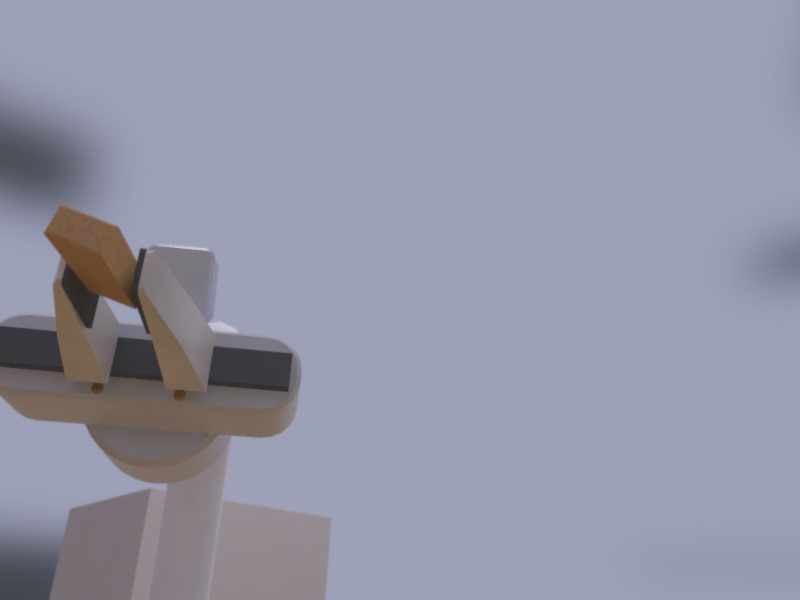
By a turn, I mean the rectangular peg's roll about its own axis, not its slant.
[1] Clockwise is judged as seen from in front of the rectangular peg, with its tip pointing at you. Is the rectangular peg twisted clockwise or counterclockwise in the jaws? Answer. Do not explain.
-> clockwise
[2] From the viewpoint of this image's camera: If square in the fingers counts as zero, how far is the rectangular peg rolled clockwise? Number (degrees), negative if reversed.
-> 17
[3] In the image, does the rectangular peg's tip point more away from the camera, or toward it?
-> toward
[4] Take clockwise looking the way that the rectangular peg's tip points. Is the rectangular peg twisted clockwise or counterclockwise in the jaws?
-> counterclockwise
